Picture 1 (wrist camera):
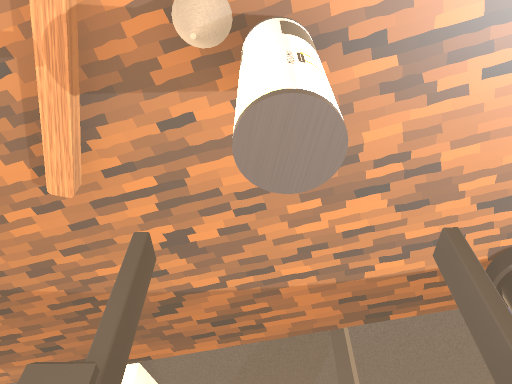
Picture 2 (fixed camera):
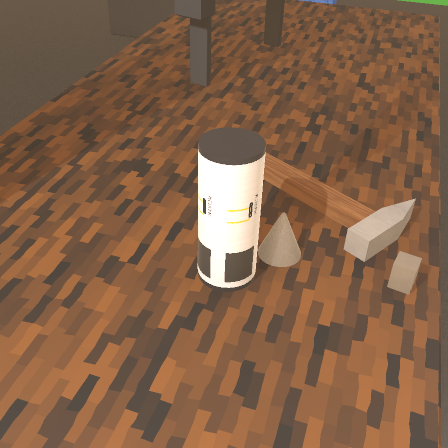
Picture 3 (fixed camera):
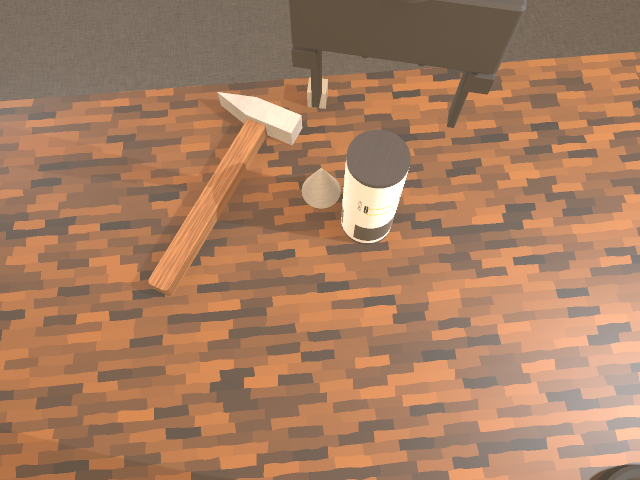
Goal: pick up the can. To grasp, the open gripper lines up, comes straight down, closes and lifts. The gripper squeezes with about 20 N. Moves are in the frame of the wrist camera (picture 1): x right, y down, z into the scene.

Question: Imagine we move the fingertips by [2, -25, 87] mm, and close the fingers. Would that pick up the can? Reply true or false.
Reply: false

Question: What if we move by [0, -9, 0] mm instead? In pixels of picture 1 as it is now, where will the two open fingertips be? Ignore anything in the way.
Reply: [153, 218] and [436, 214]

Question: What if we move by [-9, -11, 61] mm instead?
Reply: [168, 206] and [359, 203]

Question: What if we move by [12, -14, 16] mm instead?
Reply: [198, 200] and [449, 196]

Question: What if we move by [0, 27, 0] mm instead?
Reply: [153, 327] and [436, 324]
